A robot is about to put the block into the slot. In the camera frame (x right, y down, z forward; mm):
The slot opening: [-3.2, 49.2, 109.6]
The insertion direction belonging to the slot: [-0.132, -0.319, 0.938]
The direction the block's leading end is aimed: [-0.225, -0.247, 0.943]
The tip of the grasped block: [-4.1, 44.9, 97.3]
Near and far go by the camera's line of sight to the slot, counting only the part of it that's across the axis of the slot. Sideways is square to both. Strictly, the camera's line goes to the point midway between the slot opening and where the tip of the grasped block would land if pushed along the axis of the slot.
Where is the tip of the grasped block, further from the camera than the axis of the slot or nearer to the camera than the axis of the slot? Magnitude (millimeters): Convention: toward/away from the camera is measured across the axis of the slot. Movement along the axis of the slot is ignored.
nearer, 8.2 mm
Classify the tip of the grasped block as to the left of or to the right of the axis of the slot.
left
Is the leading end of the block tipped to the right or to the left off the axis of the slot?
left
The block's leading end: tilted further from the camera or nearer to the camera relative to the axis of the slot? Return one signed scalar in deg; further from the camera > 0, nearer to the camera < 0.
3.5
